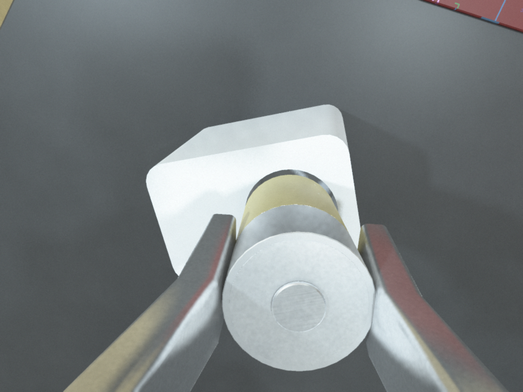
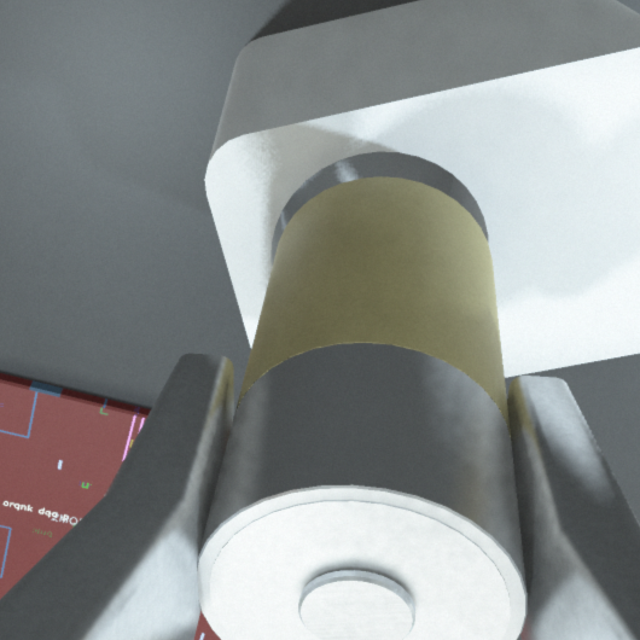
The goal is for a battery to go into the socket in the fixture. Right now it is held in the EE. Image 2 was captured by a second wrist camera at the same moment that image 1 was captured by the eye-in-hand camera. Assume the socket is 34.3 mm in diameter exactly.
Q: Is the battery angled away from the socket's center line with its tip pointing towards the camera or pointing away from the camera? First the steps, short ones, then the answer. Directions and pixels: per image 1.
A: If it were straight, the battery would be seen about 25° from end-on
It's seen about 17° from end-on
Its tail end leans 25 - 17 = 8° towards the camera, so its tip points away from the camera
Final answer: Away
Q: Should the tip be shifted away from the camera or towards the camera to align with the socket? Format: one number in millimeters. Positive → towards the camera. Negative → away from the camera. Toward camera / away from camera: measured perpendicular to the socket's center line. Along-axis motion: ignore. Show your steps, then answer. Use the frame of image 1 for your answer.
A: Image 1: tip at (289, 220), socket at (291, 213)
Image 2: tip at (382, 272), socket at (379, 256)
Let g be the gap along the axis, d the offset away from image 1's camera, and s the offset to the right in image 1
s ≈ 0.0 mm
In image 1 it looks 2.3 mm out along the axis: 0.4 g + 0.92 d = 2.3
In image 2 it looks 2.6 mm out along the axis: 0.43 g - 0.85 d - 0.31 s = 2.6
Solving: g = 5.9 mm, d = -0.1 mm
Final answer: -0.1
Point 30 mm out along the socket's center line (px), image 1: (282, 252)
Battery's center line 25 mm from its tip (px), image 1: (292, 245)
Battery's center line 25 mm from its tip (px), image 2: (374, 376)
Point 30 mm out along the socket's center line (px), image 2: (396, 353)
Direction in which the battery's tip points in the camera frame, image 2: [0.12, -0.58, 0.81]
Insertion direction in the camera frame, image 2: [0.01, -0.48, 0.88]
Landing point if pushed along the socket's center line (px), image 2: (379, 256)
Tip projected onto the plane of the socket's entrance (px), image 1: (291, 213)
